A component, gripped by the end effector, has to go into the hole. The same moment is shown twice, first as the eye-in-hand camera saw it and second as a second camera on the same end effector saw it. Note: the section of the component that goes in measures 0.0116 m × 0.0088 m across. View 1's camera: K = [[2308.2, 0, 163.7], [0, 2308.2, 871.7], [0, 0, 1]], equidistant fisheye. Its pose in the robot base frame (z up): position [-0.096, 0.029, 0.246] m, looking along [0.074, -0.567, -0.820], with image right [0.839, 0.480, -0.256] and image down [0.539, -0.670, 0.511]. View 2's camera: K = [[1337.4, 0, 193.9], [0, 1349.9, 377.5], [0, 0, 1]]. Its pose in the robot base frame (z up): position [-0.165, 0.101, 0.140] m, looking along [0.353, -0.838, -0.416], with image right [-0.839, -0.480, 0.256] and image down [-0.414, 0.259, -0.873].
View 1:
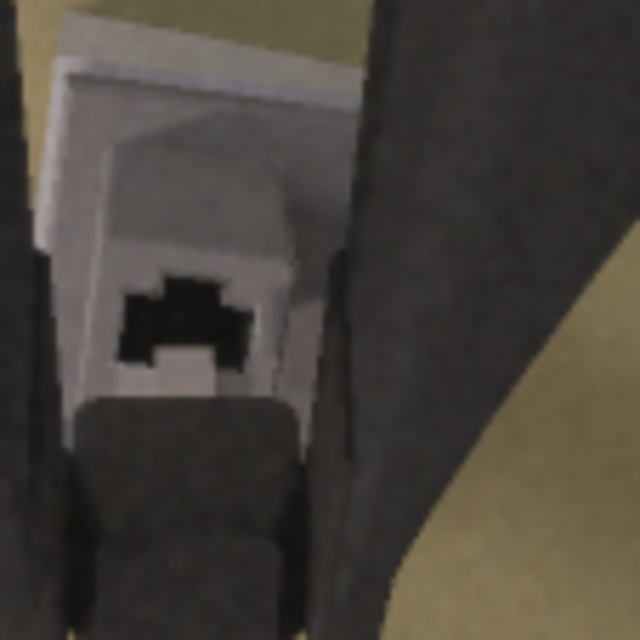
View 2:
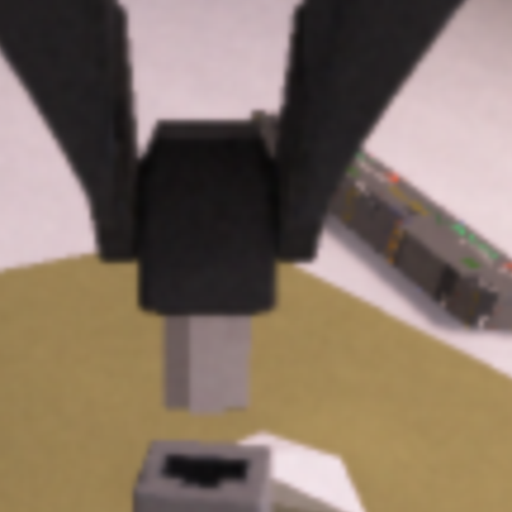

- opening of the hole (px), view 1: (185, 336)
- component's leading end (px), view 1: (183, 406)
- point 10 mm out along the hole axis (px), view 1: (186, 376)
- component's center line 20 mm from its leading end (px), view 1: (185, 499)
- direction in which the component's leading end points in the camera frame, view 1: [0.00, -0.55, 0.83]
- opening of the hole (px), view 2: (205, 468)
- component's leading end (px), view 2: (206, 398)
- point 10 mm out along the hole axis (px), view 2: (205, 403)
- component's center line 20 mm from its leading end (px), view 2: (207, 261)
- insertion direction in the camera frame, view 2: [0.00, 0.92, 0.40]
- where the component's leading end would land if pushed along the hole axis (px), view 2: (206, 458)
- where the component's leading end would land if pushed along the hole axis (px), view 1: (183, 367)
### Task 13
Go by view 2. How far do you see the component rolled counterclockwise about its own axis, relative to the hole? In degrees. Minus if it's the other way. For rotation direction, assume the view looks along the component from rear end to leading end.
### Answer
+8
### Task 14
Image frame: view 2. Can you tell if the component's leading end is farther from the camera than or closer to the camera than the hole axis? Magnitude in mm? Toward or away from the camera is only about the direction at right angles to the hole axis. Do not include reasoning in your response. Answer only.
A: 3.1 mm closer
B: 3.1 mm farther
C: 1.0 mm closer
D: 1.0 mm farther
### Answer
B
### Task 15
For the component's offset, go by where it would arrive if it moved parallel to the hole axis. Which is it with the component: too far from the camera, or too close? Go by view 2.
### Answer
Too far from the camera, 3.1 mm.
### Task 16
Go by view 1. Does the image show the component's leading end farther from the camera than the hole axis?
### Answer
yes
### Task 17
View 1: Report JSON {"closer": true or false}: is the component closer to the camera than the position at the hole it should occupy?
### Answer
{"closer": false}
